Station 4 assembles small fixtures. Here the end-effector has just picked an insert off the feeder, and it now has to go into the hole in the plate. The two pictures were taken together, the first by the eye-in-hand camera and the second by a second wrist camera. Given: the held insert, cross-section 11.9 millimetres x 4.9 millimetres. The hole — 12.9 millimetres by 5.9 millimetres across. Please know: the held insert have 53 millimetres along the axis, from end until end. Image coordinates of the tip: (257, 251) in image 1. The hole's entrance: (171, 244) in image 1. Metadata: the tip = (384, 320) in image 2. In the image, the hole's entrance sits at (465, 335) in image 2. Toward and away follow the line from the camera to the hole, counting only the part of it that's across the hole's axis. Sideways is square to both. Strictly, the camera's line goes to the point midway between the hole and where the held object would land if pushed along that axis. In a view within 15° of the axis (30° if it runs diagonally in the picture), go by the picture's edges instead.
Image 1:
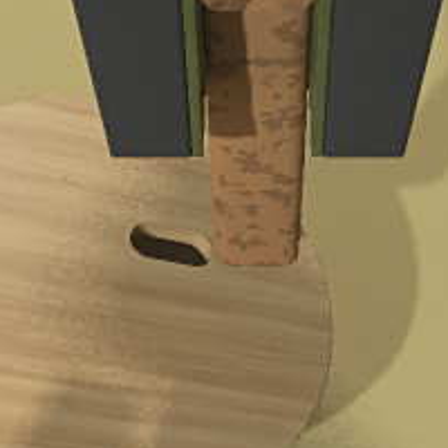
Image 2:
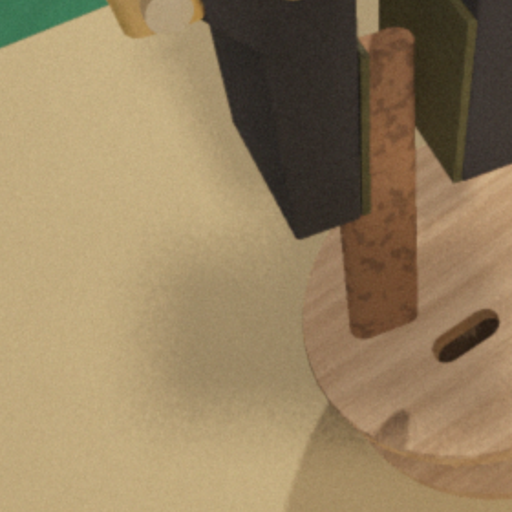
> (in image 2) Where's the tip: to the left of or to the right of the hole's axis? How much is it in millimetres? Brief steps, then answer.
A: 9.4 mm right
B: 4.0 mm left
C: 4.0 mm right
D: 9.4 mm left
Tip at (384, 320), hole at (465, 335)
Gap along the axis ≈ 10.3 mm
Pushed straight in, it lands at (406, 348)
Its miss has a component of 55.4 px to the left
Scale that way ≈ 5.88 px/mm
Offset = 55.4 / 5.88 = 9.4 mm
Answer: D

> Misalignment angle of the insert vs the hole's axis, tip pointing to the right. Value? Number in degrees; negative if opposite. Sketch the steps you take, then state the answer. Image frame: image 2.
Tip at (384, 320)
50 mm back along its center line: (370, 68)
If it were straight, that would be at (236, 132)
The difference has a component of 146.6 px to the right
At about 7.97 px/mm, that's 146.6 / 7.97 = 18.4 mm
Its top leans asin(18.4 / 50) = 22° that way, so its tip points to the left
Answer: -22

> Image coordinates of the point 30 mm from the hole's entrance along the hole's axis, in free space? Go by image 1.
(244, 135)

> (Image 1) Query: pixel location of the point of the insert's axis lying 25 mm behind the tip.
(257, 149)

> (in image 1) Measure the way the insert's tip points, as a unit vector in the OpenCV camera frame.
[0.00, 0.44, 0.90]

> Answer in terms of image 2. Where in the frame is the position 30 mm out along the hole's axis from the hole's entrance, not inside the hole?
(402, 241)

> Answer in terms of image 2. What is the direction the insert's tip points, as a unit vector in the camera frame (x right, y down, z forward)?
[0.04, 0.60, 0.80]

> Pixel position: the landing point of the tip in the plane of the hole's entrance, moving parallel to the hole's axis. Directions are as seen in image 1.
(231, 283)
